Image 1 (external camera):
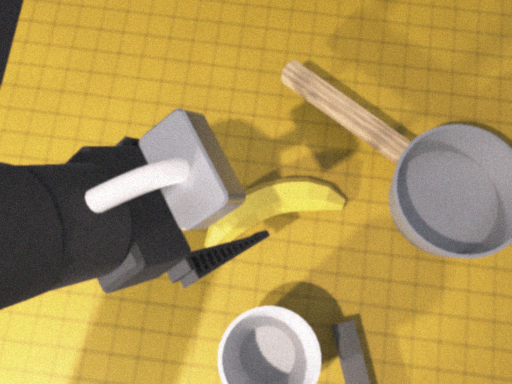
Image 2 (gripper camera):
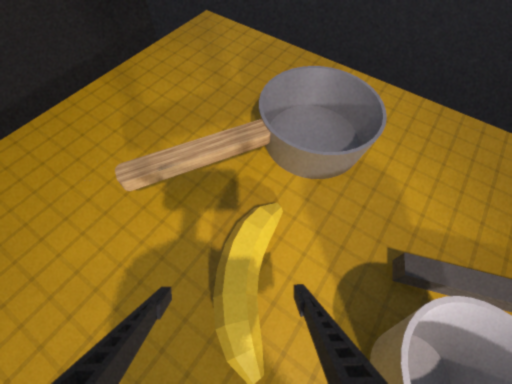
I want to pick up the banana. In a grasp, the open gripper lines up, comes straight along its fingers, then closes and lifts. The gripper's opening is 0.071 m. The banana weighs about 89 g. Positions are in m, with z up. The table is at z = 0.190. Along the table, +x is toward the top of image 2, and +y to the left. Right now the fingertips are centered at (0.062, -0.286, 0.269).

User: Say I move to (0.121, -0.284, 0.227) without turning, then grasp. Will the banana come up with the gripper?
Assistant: No

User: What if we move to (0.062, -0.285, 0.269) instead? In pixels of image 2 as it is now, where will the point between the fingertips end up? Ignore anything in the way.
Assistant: (232, 292)

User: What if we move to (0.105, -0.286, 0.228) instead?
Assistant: (238, 244)

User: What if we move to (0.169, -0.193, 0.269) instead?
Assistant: (120, 148)

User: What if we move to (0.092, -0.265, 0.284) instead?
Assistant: (198, 233)

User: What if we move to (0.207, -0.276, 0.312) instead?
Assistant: (225, 69)

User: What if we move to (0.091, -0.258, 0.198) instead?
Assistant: (206, 272)

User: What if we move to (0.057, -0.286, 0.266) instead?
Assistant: (232, 302)

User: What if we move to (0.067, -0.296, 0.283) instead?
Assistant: (249, 277)
